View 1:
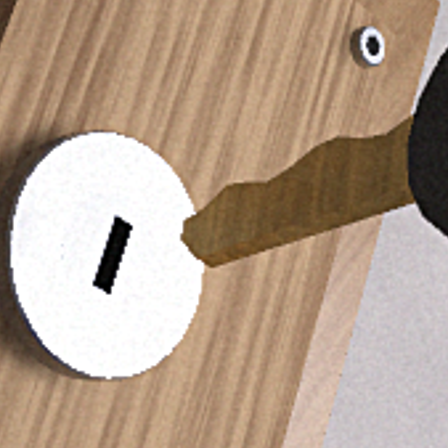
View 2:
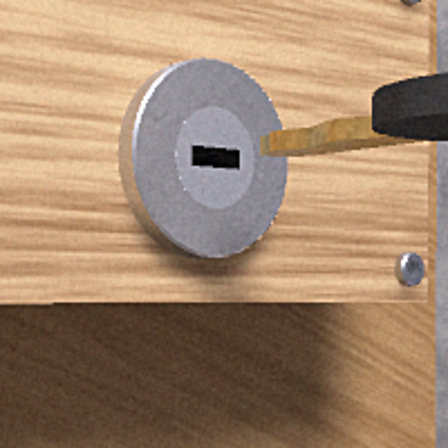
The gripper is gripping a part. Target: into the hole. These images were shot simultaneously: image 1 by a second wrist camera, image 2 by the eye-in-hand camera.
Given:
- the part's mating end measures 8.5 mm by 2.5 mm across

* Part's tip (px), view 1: [190, 234]
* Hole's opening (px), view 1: [112, 254]
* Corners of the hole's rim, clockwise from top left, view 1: [115, 214], [133, 225], [109, 295], [91, 285]
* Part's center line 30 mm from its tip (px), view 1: [424, 150]
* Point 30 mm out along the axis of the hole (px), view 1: [311, 231]
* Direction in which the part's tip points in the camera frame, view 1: [-0.60, 0.20, 0.78]
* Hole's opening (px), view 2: [215, 157]
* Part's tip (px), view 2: [267, 146]
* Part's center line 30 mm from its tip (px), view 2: [425, 123]
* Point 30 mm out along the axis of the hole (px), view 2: [377, 130]
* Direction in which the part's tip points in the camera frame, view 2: [-0.40, -0.04, 0.92]
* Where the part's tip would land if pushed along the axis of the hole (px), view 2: [208, 156]
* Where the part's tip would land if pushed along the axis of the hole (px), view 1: [116, 243]
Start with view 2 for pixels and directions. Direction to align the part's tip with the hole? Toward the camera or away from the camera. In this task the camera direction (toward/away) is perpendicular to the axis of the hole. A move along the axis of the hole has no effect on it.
Away
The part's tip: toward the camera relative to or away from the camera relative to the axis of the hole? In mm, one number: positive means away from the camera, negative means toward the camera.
-1
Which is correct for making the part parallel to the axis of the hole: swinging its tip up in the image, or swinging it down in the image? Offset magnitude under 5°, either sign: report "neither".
neither
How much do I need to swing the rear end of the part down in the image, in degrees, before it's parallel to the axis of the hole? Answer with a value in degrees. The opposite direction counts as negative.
-1
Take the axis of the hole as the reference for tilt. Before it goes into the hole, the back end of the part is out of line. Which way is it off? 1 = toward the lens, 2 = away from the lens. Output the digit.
1
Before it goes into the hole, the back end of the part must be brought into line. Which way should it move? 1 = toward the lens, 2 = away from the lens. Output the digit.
2
